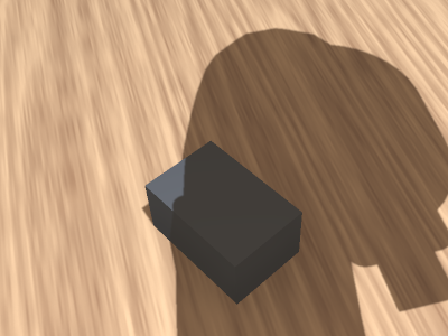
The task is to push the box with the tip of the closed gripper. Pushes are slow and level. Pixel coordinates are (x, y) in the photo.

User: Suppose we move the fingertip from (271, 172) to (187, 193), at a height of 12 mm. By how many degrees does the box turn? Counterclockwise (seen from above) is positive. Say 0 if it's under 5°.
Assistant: 36

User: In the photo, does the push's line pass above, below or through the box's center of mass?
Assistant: Above it

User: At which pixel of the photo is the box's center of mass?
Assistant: (223, 219)

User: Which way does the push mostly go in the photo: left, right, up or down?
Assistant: left
